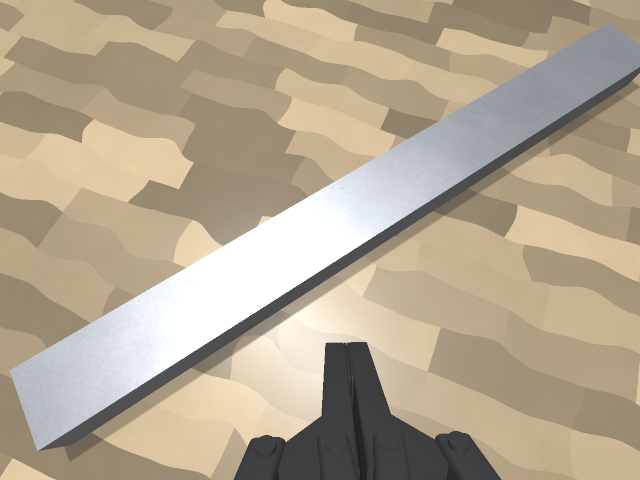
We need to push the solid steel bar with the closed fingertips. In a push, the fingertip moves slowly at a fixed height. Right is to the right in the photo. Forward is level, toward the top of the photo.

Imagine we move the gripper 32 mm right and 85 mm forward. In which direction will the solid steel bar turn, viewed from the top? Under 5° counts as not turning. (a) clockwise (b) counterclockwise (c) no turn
c
